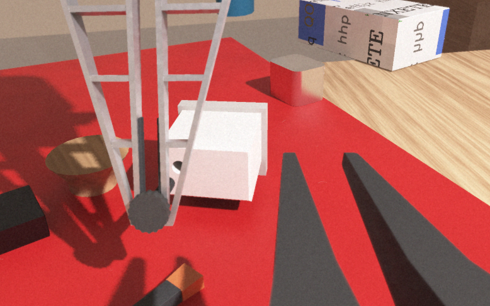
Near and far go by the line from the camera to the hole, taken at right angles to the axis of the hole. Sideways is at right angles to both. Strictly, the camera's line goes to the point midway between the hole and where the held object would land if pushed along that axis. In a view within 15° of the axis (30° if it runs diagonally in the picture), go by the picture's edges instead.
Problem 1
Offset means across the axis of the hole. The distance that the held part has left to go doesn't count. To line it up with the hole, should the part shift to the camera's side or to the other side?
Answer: the other side

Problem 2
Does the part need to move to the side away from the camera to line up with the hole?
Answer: Yes

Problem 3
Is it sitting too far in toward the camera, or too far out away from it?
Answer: Too far in toward the camera

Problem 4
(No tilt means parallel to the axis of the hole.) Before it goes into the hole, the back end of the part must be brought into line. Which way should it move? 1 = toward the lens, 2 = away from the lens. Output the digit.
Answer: 2
